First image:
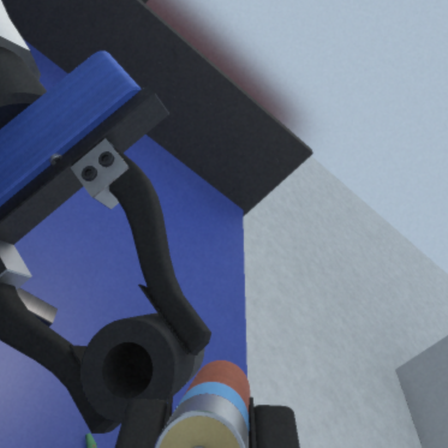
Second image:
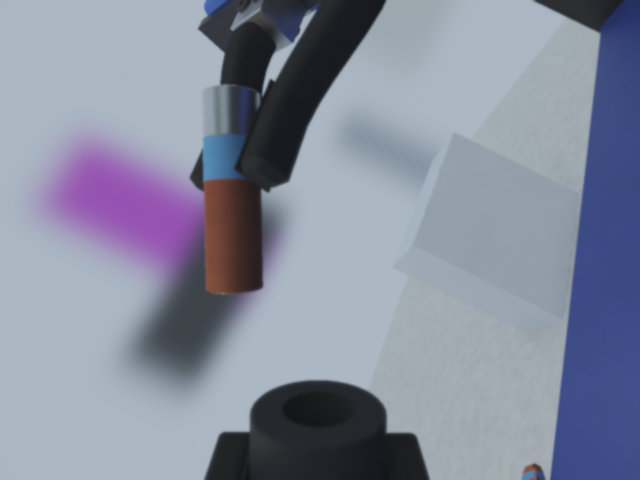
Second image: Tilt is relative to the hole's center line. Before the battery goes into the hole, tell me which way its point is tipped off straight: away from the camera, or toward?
Toward
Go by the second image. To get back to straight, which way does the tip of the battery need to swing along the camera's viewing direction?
Away from the camera
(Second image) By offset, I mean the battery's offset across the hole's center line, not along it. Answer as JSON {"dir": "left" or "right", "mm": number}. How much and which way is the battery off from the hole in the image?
{"dir": "left", "mm": 19}
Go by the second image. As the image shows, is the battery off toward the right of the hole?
No
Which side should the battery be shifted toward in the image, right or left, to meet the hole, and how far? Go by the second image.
Right, 19 mm
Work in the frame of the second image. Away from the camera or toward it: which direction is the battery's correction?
Toward the camera.
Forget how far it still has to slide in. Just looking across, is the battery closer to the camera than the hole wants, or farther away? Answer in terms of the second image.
farther away
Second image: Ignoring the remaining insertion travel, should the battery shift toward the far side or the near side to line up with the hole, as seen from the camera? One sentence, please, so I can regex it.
It should shift toward the near side.
